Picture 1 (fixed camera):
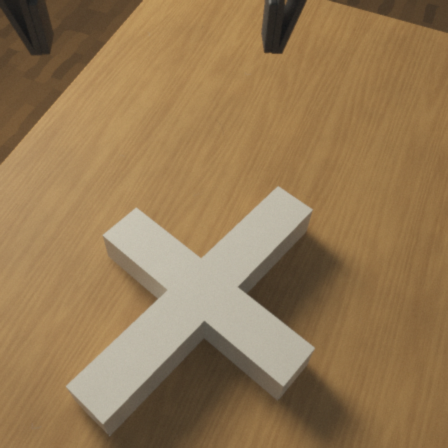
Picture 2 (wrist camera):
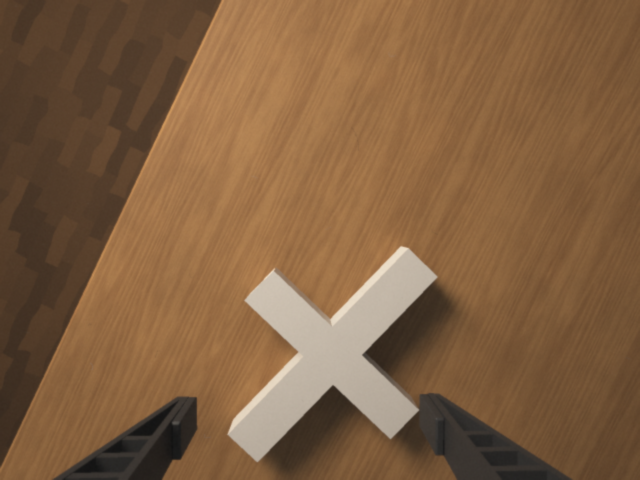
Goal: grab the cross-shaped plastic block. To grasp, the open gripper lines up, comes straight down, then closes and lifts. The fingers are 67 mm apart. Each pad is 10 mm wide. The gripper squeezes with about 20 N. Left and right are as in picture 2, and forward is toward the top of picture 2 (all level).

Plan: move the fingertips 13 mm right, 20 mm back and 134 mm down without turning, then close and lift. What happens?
It's held firmly, and lifts cleanly.

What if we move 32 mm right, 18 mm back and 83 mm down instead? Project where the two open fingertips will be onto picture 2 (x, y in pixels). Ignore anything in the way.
(306, 377) and (443, 375)

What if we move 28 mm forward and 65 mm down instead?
(231, 288) and (383, 287)
